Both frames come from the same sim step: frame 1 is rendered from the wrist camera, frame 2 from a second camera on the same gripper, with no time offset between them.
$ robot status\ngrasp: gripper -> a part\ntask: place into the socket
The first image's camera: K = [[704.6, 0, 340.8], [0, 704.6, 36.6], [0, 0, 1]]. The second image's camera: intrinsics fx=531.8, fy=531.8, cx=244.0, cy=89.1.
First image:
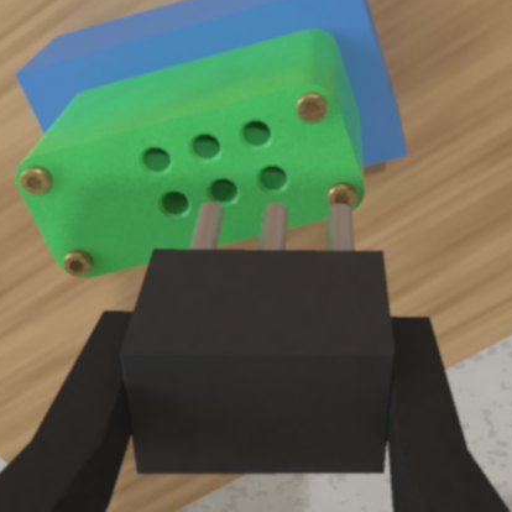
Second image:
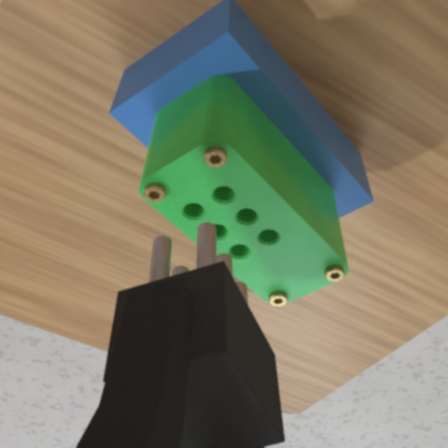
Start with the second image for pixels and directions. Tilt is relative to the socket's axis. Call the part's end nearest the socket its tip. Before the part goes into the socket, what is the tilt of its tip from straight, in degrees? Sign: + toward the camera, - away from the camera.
-3°

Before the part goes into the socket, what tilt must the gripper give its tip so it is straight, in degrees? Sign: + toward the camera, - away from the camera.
+3°

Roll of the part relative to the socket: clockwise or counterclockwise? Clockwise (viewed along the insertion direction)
clockwise

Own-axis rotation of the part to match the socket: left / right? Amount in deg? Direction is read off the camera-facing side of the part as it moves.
18 degrees left

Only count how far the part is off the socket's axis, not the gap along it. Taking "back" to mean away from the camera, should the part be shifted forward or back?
back

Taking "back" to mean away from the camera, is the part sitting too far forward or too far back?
too far forward

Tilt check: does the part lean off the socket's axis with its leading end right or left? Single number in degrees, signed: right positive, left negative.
-3

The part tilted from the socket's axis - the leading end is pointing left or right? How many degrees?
3 degrees left

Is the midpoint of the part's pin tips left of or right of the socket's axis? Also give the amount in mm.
8 mm left
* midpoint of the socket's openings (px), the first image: (214, 170)
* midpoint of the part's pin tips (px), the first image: (276, 238)
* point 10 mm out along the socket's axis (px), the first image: (207, 194)
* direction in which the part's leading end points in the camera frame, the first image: [-0.02, -0.41, 0.91]
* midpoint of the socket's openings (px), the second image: (231, 224)
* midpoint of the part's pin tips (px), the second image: (202, 265)
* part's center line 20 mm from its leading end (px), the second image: (201, 334)
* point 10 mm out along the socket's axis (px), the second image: (231, 249)
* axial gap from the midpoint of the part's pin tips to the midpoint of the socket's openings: 27 mm
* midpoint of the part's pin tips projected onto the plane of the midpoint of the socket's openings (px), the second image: (207, 191)
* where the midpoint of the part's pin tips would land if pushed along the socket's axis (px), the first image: (285, 164)

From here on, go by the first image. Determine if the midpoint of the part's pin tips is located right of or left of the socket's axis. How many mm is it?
15 mm right

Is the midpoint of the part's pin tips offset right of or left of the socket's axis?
right
